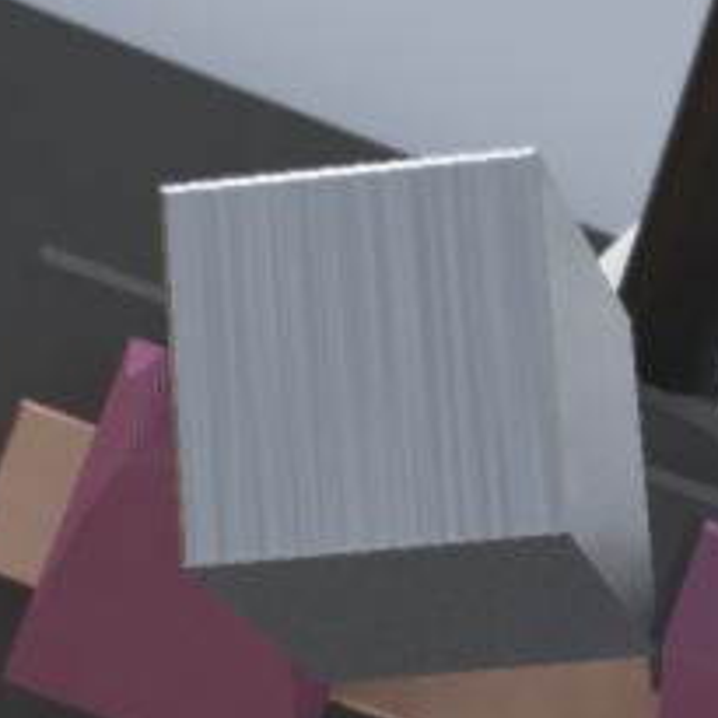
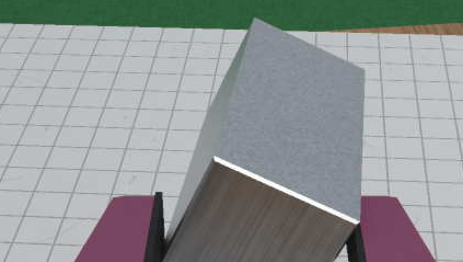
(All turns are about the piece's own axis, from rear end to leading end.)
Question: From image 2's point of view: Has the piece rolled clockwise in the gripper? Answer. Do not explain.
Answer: yes
